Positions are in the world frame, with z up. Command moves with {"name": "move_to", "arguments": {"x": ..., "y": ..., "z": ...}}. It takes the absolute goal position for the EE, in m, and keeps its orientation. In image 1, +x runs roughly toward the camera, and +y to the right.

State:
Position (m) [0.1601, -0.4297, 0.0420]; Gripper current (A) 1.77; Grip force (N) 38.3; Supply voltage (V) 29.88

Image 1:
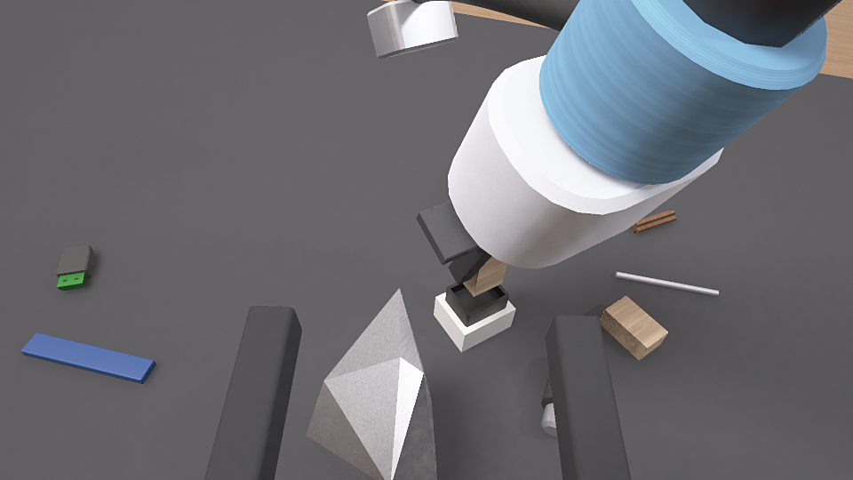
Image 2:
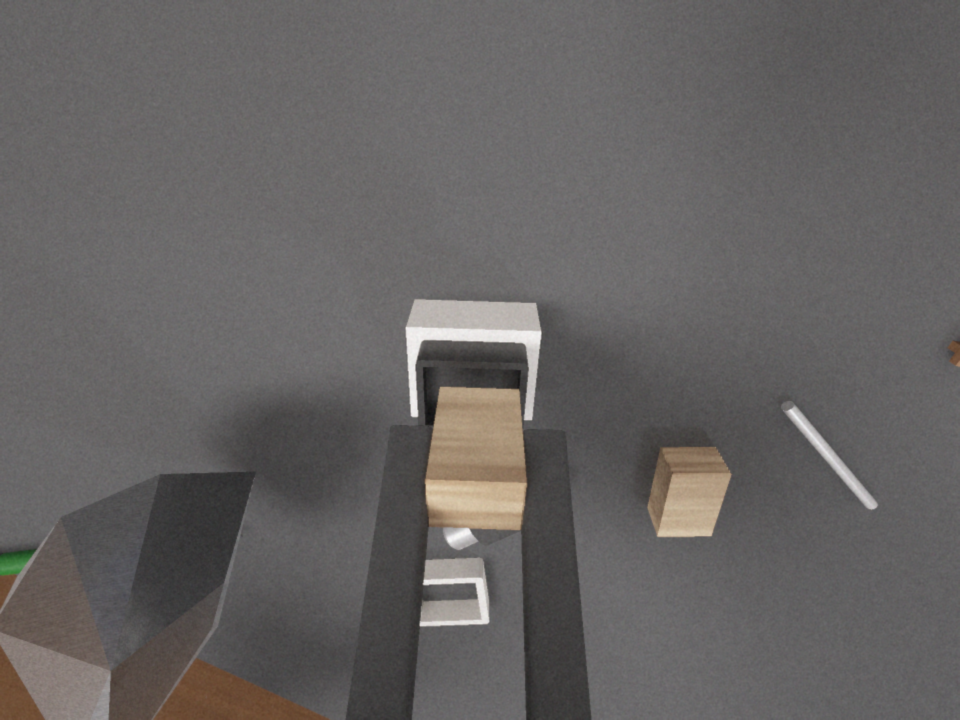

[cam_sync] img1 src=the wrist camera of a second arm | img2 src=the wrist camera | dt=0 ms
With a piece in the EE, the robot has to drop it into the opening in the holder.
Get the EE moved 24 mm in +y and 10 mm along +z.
{"name": "move_to", "arguments": {"x": 0.1601, "y": -0.4057, "z": 0.0520}}

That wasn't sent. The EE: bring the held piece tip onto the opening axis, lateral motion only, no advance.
{"name": "move_to", "arguments": {"x": 0.1624, "y": -0.4307, "z": 0.0420}}

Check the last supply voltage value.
29.88 V
